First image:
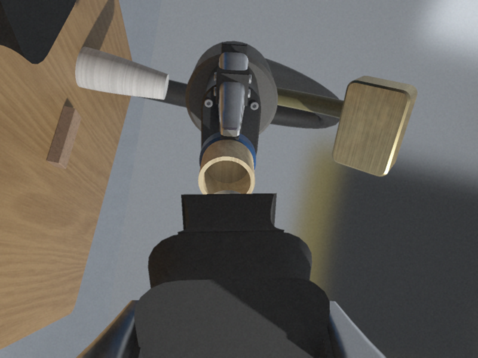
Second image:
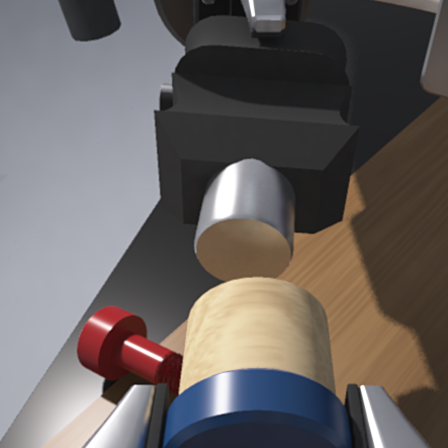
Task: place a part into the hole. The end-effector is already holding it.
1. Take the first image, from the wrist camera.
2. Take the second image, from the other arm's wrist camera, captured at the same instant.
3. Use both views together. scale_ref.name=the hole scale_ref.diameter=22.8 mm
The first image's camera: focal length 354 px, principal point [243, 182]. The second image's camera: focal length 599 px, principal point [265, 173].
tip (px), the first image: [227, 211]
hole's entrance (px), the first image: [226, 181]
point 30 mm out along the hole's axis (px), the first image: [224, 219]
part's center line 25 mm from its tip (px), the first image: [228, 246]
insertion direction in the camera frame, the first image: [-0.01, -0.50, 0.86]
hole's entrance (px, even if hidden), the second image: [257, 326]
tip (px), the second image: [243, 253]
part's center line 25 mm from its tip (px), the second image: [252, 180]
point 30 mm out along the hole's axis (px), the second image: [258, 224]
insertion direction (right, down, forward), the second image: [0.01, 0.58, -0.81]
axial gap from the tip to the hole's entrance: 19.3 mm
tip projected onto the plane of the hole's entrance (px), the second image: [240, 323]
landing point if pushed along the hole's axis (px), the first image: [228, 187]

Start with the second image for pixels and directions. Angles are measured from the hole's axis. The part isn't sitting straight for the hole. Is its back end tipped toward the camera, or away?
Toward

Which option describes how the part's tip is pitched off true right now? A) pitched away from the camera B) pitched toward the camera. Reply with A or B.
A

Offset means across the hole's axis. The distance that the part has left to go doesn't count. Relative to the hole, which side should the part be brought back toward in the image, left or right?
Right

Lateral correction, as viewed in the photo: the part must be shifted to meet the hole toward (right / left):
Right

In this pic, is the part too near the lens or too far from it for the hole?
Too near

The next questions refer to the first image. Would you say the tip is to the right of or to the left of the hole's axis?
right
